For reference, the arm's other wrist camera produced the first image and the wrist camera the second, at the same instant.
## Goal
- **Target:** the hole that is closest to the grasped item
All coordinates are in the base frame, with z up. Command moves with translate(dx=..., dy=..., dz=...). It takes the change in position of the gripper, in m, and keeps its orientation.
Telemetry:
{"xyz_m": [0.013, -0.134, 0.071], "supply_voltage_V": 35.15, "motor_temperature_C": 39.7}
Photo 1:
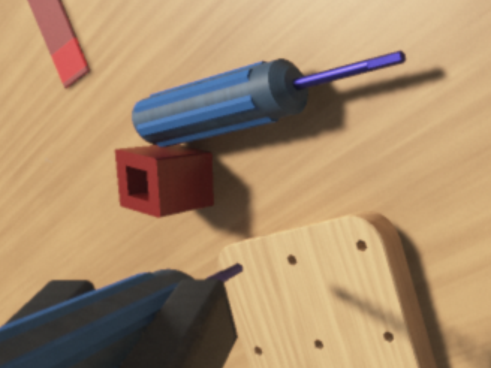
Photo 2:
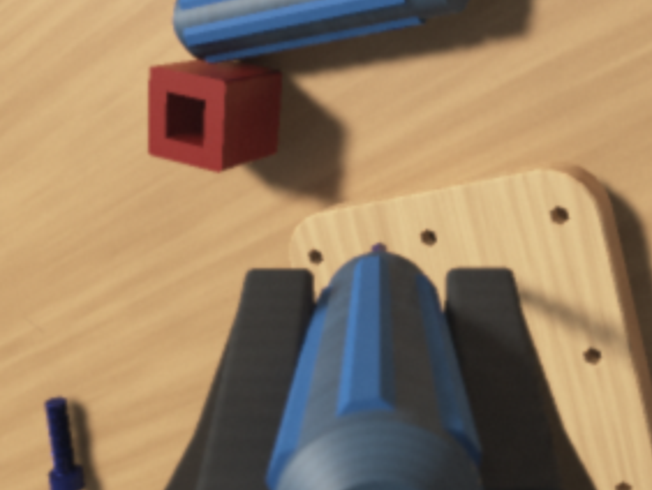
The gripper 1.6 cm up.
translate(dx=0.000, dy=0.000, dz=0.016)

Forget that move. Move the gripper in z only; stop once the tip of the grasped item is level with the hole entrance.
translate(dx=0.000, dy=0.000, dz=-0.020)
